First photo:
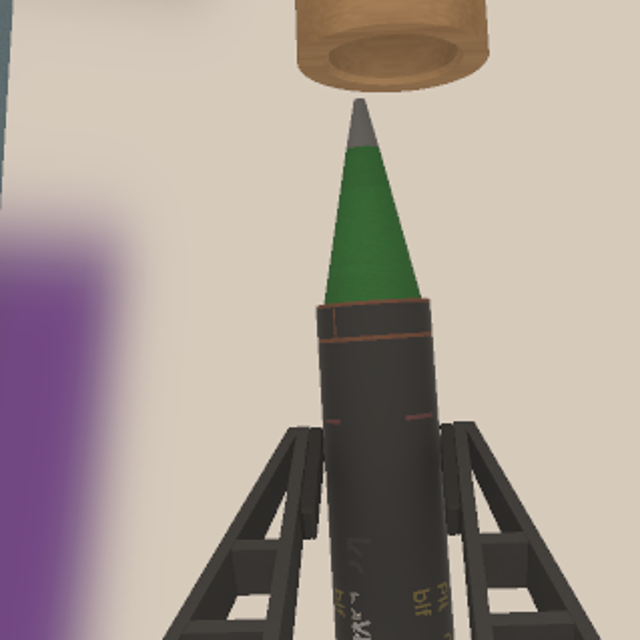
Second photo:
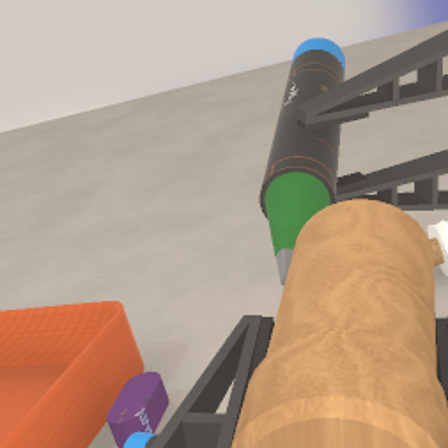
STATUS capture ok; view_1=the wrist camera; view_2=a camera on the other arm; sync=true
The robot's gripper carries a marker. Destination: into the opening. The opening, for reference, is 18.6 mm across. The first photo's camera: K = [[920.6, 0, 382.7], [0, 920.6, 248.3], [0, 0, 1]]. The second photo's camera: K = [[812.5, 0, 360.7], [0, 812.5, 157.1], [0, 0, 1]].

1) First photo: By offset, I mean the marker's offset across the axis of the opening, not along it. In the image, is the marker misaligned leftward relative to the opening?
Yes

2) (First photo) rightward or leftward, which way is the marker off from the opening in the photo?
leftward

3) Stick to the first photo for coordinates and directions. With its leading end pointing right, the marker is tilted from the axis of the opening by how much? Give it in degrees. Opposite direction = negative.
-1.2

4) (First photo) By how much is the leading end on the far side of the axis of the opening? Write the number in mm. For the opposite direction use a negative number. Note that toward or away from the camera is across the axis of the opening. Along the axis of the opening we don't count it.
16.0

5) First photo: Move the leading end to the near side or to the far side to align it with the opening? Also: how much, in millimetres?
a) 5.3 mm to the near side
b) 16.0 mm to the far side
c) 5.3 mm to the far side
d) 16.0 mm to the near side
d

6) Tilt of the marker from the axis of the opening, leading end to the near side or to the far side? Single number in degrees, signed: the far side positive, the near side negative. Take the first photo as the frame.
-3.2

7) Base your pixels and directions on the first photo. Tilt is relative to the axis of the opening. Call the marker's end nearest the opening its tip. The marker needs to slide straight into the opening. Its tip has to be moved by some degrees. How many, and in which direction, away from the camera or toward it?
3.2 degrees, away from the camera.
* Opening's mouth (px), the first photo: (393, 61)
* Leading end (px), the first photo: (359, 99)
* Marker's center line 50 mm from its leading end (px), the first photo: (380, 413)
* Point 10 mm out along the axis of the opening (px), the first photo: (396, 128)
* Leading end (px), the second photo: (284, 282)
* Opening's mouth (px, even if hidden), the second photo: (363, 260)
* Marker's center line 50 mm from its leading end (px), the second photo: (302, 167)
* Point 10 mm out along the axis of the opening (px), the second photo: (366, 234)
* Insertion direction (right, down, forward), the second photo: [-0.07, 0.43, -0.90]
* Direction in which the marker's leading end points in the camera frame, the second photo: [-0.01, 0.45, -0.89]
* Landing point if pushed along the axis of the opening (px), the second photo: (284, 282)
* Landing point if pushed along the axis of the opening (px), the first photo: (359, 98)
